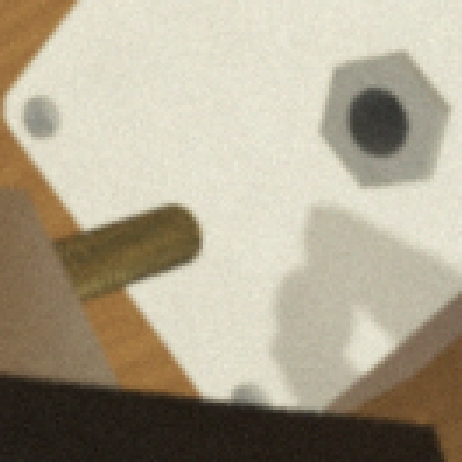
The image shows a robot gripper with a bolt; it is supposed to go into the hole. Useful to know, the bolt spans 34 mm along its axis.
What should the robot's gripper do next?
Move the bolt 3.0 mm toward the top of the picture and 3.7 mm toward the viewer. Then slide it straight in.
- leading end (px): (178, 233)
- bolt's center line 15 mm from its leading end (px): (70, 270)
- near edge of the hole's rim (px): (405, 111)
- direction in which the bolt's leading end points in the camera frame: [0.69, -0.24, 0.69]
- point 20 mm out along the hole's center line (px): (257, 168)
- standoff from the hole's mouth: 29.1 mm
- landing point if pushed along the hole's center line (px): (359, 161)
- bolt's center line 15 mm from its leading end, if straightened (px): (69, 277)
